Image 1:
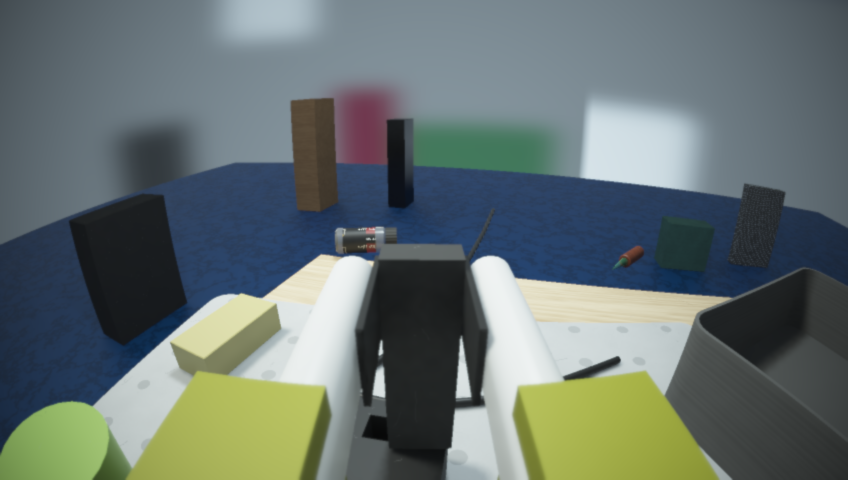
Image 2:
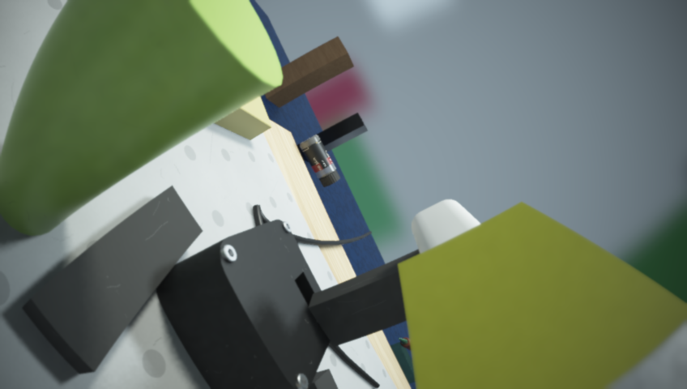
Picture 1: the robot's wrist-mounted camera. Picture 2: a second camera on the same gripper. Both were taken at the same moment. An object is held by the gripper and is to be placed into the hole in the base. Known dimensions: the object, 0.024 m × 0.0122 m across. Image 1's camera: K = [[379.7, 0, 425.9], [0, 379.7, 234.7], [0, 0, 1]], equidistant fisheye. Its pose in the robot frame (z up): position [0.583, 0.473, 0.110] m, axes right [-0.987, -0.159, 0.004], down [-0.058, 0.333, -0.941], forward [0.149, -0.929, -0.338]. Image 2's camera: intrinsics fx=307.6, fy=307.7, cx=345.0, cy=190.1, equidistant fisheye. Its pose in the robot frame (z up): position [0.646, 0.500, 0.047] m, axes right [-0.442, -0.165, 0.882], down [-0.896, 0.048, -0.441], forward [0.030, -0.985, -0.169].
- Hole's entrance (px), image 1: [395, 430]
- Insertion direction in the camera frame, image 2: [-0.88, 0.44, 0.17]
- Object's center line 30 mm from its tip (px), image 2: [383, 297]
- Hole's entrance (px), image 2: [311, 299]
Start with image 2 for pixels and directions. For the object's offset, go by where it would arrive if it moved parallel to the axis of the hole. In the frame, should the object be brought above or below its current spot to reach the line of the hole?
Above
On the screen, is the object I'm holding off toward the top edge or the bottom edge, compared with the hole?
bottom
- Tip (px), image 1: [420, 437]
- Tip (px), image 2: [323, 320]
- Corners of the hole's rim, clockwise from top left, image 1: [370, 414], [428, 422], [423, 446], [361, 437]
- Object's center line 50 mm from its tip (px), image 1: [421, 336]
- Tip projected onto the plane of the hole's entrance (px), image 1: [420, 440]
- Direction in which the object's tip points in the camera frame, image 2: [-0.89, 0.43, 0.16]
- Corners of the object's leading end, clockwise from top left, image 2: [313, 293], [337, 331], [334, 346], [308, 307]
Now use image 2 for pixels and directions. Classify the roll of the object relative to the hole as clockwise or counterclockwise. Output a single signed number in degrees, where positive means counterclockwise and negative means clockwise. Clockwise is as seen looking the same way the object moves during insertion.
9.9
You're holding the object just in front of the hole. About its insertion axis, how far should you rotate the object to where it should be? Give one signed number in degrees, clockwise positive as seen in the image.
+9.9°
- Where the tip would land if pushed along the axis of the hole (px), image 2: [320, 321]
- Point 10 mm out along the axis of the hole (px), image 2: [330, 291]
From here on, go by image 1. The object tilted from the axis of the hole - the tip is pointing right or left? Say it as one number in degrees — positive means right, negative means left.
-0.6
